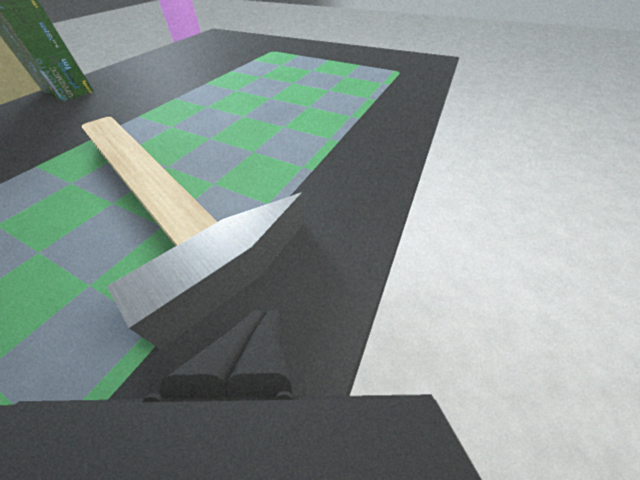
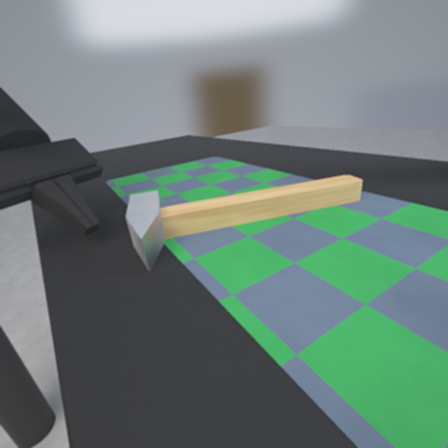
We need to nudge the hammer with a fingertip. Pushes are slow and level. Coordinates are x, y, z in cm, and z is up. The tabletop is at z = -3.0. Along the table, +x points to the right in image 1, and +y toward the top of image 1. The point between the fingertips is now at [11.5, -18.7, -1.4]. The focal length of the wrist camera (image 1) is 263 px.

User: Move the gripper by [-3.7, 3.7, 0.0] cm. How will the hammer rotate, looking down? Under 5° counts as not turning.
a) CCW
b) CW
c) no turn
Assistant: c
